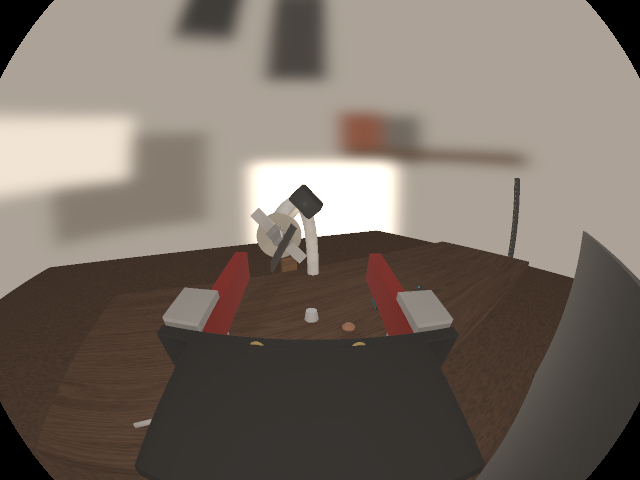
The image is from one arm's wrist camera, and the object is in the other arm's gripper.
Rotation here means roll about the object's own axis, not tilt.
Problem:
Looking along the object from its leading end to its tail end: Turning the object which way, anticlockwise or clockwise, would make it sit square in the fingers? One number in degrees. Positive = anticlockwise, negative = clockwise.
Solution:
-16.5
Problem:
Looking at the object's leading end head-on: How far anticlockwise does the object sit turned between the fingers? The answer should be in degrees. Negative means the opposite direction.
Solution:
16.5
